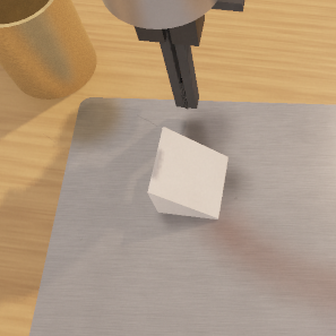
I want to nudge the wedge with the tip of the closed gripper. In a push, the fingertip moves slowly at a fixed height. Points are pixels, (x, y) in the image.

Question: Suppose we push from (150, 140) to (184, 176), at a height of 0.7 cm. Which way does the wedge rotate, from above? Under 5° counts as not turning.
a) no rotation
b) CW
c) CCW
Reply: b
